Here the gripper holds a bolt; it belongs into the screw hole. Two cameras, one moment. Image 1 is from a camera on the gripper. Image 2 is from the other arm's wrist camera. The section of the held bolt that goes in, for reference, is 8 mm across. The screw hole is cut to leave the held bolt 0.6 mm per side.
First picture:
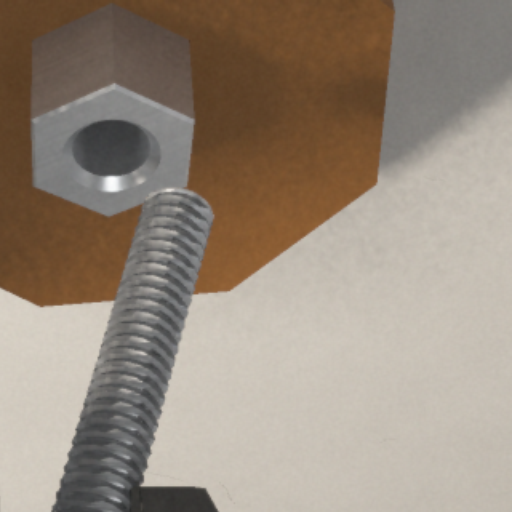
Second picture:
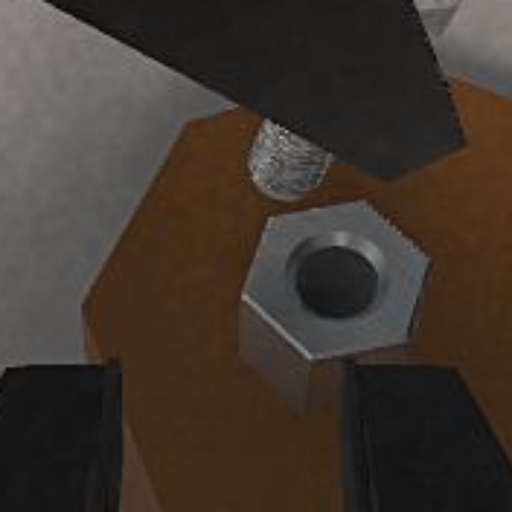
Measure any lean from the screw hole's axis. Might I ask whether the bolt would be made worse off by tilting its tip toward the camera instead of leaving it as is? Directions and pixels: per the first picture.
Yes

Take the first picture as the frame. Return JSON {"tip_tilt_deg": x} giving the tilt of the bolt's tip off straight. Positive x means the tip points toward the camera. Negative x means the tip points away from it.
{"tip_tilt_deg": 3}

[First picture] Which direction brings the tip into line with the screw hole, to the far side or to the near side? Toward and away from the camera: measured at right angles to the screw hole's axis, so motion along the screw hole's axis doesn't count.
Far side

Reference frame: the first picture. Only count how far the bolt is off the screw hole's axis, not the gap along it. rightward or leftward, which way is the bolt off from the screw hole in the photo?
rightward
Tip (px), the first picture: (179, 209)
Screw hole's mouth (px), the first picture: (111, 156)
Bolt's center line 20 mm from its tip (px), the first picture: (135, 361)
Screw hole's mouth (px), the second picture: (337, 276)
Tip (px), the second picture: (285, 166)
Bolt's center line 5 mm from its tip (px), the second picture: (293, 149)
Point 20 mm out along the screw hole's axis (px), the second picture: (351, 172)
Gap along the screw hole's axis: 12.4 mm
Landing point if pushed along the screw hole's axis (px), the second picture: (280, 230)
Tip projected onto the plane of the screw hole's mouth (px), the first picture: (174, 126)

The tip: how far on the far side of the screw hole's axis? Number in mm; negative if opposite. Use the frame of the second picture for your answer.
5.0

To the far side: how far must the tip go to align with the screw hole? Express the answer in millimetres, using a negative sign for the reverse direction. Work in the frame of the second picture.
-5.0

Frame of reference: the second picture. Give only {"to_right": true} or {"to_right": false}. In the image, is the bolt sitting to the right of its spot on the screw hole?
{"to_right": false}

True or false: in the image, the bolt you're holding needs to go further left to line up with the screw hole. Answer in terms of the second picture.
False

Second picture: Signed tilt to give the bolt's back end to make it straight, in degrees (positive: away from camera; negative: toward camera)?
+13°

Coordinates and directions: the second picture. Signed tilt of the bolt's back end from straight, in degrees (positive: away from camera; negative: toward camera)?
-13°
